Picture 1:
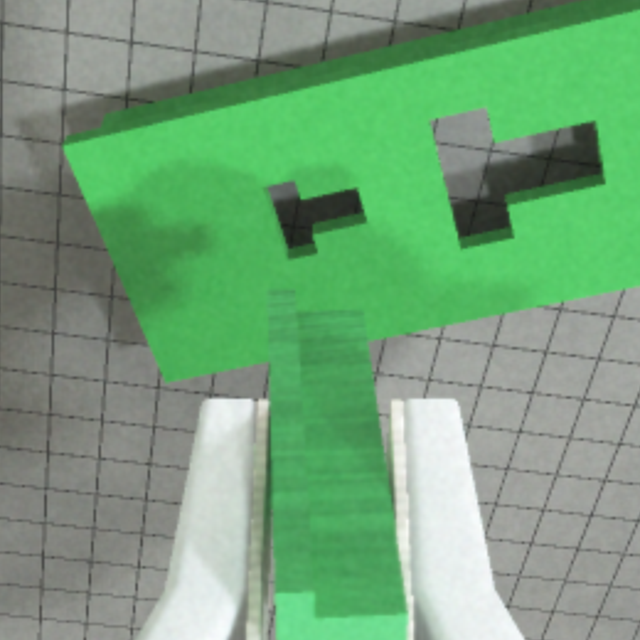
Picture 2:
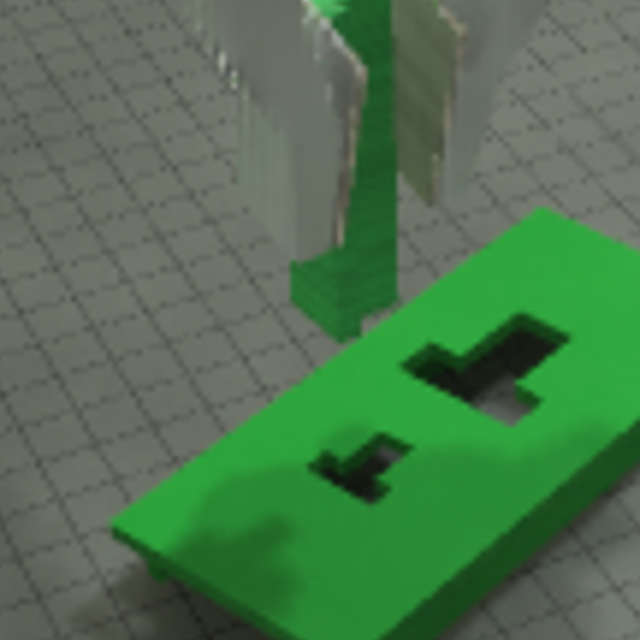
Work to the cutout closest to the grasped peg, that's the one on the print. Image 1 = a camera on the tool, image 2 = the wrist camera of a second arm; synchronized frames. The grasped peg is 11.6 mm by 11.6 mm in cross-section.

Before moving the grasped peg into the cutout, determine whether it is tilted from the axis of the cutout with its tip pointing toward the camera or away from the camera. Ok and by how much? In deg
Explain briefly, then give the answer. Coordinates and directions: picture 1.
Tip at (315, 325)
30 mm back along its center line: (330, 504)
If it were straight, that would be at (312, 511)
The difference has a component of 6.6 px toward the camera
At about 7.1 px/mm, that's 6.6 / 7.1 = 0.9 mm
Its tail end leans asin(0.9 / 30) = 2° that way, so its tip points away from the camera
Answer: Away, 2°

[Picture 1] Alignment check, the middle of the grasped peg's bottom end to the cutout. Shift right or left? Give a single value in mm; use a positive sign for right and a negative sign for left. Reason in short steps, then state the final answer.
Tip at (315, 325), cutout at (318, 215)
Gap along the axis ≈ 26.4 mm
Pushed straight in, it lands at (317, 210)
Its miss has a component of 1.3 px left
Scale that way ≈ 7.04 px/mm
Offset = 1.3 / 7.04 = 0.2 mm
Answer: 0.2

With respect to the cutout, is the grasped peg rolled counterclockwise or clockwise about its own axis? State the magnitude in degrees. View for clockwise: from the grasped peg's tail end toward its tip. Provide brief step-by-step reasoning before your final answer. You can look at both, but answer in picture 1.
Across its tip, its midline runs from (268, 327) to (362, 324)
Matched to the cutout, that would run from (270, 337) to (361, 314)
So it's rolled about 15° clockwise
Answer: Clockwise, 15°

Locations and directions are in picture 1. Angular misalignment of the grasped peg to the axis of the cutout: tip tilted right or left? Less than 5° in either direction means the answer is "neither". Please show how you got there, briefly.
Tip at (315, 325)
30 mm back along its center line: (330, 504)
If it were straight, that would be at (312, 511)
The difference has a component of 18.0 px right
At about 9.99 px/mm, that's 18.0 / 9.99 = 1.8 mm
Its tail end leans asin(1.8 / 30) = 3° that way, so its tip points left
Answer: neither
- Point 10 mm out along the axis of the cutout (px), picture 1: (318, 254)
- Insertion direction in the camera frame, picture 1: [0.00, -0.52, 0.85]
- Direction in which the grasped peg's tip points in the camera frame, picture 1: [-0.06, -0.50, 0.87]
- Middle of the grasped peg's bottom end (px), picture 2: (352, 310)
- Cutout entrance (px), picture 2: (368, 462)
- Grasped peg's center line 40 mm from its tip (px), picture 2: (341, 32)
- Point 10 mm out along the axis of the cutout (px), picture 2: (363, 408)
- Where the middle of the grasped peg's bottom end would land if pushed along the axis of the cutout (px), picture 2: (364, 460)

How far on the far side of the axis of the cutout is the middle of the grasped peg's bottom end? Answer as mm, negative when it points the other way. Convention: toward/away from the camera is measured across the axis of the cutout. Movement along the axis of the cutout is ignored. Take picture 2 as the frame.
0.5
